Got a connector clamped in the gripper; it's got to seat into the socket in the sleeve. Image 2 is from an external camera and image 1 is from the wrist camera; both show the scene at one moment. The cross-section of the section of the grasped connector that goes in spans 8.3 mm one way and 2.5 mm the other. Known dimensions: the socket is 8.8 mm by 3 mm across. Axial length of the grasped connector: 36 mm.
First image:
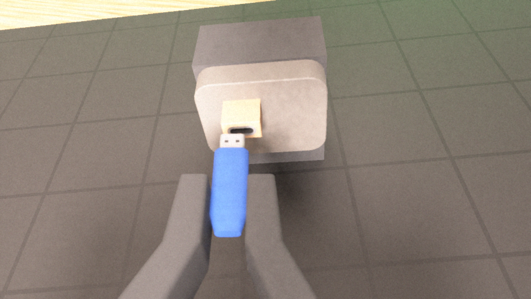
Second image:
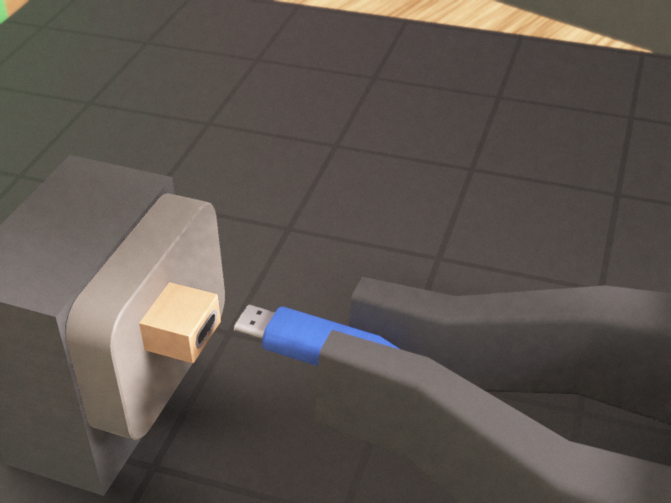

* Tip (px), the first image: (232, 135)
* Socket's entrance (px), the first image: (241, 130)
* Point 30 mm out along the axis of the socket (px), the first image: (237, 198)
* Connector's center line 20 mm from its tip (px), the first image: (230, 186)
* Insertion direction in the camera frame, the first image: [0.00, -0.75, 0.66]
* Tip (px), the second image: (241, 317)
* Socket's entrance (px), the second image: (206, 328)
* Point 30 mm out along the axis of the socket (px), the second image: (331, 361)
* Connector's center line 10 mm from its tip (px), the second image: (284, 331)
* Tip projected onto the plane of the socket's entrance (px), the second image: (199, 307)
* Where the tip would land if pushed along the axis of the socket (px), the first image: (234, 115)
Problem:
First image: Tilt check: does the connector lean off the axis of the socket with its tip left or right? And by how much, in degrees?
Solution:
1 degree left
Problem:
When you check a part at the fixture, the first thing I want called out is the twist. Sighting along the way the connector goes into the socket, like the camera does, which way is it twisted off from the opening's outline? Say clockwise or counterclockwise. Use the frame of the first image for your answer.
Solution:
clockwise
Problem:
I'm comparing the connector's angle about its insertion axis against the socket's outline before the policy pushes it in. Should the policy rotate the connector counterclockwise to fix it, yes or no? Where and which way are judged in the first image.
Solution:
Yes.
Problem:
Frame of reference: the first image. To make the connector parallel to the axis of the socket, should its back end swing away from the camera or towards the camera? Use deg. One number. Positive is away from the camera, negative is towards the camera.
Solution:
-4
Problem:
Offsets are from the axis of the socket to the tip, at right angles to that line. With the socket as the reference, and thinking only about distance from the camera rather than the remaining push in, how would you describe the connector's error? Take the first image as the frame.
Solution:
Closer to the camera than the target
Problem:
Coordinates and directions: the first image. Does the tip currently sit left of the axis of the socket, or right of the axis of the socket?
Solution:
Left
